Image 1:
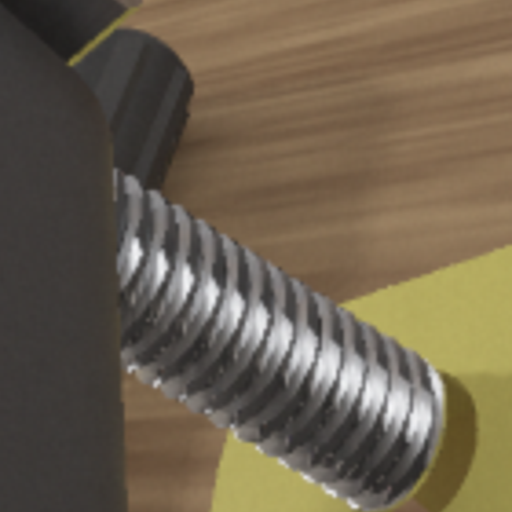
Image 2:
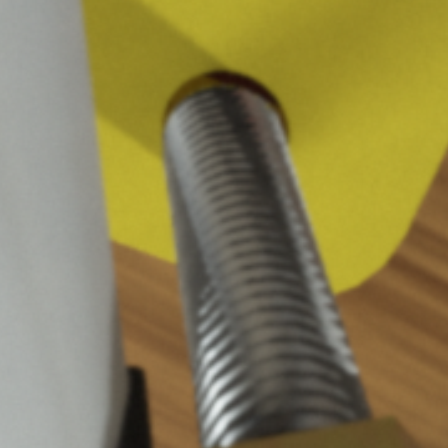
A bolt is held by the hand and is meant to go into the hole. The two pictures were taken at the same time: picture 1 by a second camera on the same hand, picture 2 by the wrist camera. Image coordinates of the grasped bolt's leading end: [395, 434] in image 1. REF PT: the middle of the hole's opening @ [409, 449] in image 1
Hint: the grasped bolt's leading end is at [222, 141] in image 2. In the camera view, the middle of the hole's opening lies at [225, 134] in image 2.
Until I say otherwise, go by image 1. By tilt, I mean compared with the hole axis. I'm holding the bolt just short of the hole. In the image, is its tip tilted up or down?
Up
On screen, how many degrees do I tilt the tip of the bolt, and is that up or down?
8°, down
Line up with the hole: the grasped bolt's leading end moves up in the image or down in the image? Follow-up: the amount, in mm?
0 mm
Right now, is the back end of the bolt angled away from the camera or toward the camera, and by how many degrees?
Away from the camera, 4 degrees
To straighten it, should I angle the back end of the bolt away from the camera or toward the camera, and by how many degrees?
Toward the camera, 4 degrees
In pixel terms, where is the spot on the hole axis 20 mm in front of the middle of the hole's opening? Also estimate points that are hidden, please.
[276, 338]
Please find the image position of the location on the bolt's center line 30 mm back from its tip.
[160, 292]
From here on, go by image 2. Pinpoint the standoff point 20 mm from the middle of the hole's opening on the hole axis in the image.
[215, 197]
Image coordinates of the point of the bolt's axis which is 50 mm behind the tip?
[263, 328]
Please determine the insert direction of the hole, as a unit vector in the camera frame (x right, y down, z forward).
[-0.02, -0.62, 0.79]
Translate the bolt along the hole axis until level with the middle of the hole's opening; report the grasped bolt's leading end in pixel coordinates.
[223, 134]
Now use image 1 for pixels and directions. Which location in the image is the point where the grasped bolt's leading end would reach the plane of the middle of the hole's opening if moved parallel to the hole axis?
[411, 447]
